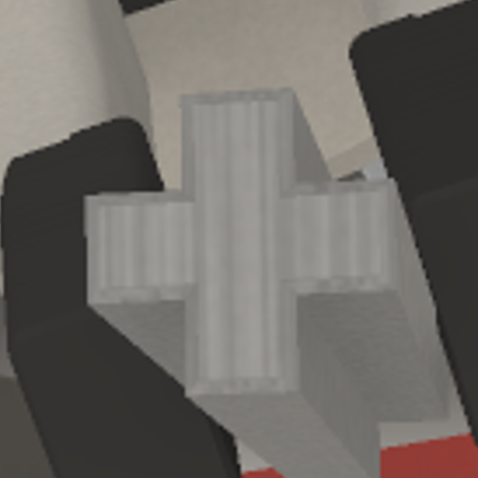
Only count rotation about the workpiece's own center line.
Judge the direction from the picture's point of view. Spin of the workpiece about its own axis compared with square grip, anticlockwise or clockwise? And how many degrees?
clockwise, 16.3 degrees
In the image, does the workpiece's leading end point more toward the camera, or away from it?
toward
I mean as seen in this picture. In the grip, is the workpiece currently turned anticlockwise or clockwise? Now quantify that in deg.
clockwise, 16.3 degrees
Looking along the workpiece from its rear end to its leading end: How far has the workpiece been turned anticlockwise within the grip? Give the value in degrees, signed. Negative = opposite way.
16.3
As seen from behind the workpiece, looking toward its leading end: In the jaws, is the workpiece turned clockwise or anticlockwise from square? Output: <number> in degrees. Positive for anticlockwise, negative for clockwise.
16.3
